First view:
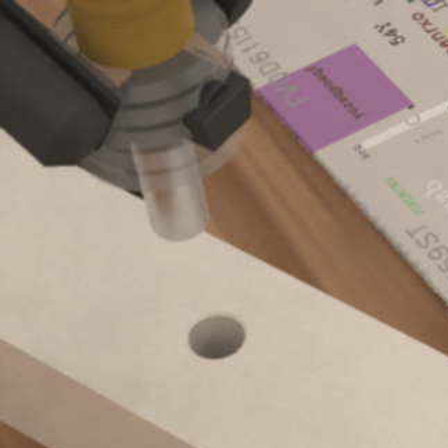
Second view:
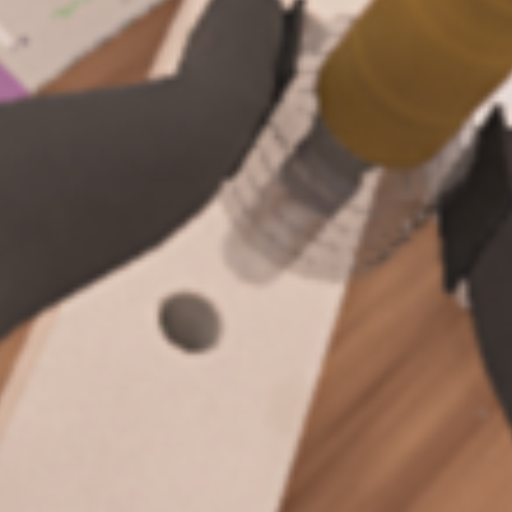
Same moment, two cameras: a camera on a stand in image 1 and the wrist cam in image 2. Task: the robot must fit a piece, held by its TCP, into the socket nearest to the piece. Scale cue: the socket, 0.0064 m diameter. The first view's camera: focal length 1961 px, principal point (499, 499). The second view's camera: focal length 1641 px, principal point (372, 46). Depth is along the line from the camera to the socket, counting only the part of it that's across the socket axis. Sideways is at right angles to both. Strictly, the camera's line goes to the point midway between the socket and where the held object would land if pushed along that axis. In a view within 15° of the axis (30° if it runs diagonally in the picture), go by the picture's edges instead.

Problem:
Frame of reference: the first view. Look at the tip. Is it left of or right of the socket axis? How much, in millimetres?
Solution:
Left, 1 mm
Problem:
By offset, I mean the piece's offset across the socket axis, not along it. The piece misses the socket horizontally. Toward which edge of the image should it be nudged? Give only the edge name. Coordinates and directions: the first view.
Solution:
right
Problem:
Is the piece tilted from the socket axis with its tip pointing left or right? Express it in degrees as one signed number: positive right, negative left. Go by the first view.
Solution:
1.4
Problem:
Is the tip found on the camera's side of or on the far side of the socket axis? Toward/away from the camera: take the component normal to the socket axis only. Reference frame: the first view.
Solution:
Far side
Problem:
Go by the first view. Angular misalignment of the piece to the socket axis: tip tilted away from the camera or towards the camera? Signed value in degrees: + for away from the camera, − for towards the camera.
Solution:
-1.6
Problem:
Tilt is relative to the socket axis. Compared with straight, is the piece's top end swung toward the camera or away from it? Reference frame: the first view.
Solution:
The top end is swung away from the camera.
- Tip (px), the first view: (180, 221)
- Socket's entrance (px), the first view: (216, 335)
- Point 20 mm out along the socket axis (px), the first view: (192, 209)
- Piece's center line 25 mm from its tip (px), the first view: (136, 34)
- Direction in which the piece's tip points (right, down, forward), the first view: [0.04, 0.60, 0.80]
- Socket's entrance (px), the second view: (191, 320)
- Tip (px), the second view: (253, 254)
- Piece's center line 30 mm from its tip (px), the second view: (409, 73)
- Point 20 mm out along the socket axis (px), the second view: (276, 218)
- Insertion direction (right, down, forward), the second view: [-0.44, 0.56, 0.70]
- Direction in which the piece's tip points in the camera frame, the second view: [-0.43, 0.53, 0.73]
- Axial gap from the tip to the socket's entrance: 17 mm
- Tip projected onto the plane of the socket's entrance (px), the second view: (182, 339)
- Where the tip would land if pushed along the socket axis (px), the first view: (201, 326)
